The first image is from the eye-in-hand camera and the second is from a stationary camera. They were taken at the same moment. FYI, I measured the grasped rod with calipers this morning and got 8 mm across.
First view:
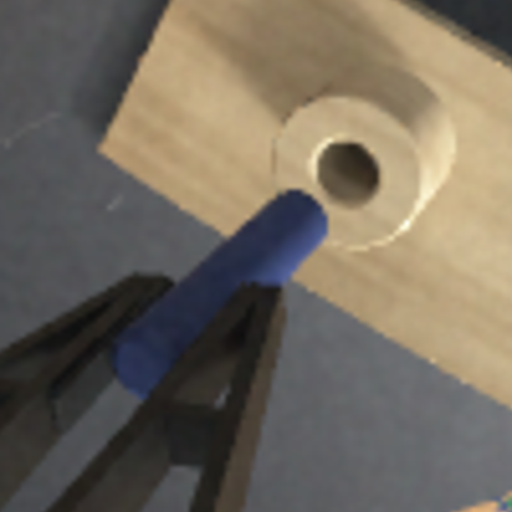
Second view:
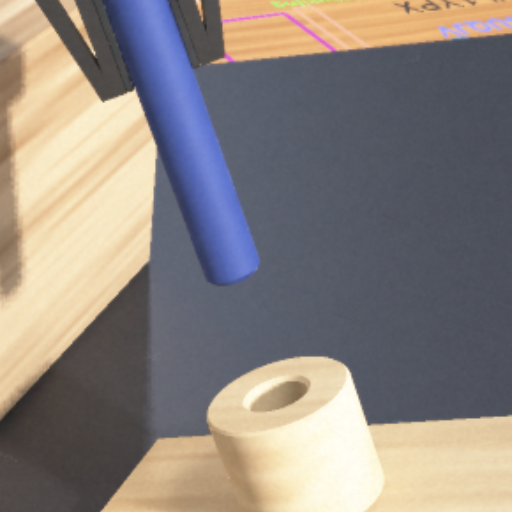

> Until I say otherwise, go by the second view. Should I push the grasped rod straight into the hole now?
Yes. It's lined up and straight, so push it straight in.
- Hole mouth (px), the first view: (345, 173)
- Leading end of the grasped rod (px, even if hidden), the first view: (300, 218)
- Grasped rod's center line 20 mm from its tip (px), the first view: (242, 273)
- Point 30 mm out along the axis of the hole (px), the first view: (270, 246)
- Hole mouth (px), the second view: (276, 393)
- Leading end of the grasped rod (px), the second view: (234, 276)
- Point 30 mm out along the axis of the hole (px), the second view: (209, 206)
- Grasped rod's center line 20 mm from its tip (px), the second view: (187, 144)
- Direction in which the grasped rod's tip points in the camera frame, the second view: [0.34, 0.86, 0.37]
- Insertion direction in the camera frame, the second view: [0.34, 0.87, 0.37]
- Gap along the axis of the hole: 19.2 mm
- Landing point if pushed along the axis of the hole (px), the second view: (276, 393)
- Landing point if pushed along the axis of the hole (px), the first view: (345, 173)
